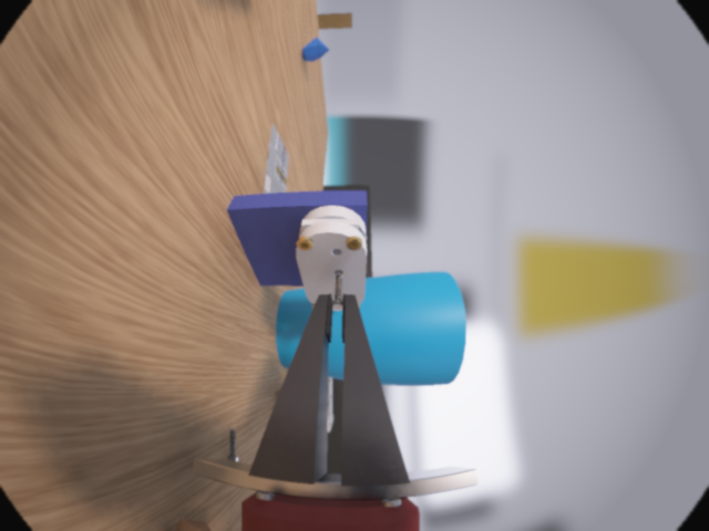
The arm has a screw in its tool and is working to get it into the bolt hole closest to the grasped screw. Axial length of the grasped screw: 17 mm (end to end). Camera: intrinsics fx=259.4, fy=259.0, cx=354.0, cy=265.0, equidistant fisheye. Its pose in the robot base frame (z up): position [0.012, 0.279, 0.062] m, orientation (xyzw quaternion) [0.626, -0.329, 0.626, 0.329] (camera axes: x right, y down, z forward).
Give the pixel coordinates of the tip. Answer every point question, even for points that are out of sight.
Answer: [338, 275]

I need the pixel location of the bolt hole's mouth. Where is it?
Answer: [338, 272]

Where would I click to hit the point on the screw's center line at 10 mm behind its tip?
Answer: [338, 292]

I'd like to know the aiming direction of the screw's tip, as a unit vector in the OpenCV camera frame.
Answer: [0.00, -0.77, 0.63]

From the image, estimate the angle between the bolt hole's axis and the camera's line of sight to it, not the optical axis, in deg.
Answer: 52

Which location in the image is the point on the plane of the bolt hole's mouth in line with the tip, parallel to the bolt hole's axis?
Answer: [339, 272]

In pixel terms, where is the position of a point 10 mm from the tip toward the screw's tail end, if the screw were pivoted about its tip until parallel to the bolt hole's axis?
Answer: [338, 292]

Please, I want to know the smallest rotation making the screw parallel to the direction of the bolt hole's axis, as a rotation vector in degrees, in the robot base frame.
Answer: [0, 0, 0]

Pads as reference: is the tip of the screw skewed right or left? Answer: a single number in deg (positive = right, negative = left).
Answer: 0

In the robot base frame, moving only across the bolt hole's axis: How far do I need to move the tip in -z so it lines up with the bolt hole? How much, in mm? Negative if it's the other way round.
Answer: 0.2

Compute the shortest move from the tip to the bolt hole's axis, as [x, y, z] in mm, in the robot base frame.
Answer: [0.0, 0.1, -0.2]

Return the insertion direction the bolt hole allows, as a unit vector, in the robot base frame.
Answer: [1.00, -0.09, 0.00]
